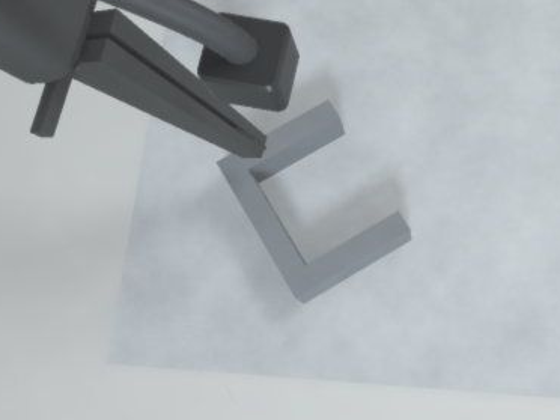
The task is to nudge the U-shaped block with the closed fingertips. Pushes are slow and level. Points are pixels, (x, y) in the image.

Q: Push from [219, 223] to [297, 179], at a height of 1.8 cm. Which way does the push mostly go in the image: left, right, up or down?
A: right

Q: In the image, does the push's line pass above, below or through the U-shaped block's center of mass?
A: Above it

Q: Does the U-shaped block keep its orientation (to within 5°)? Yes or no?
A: No
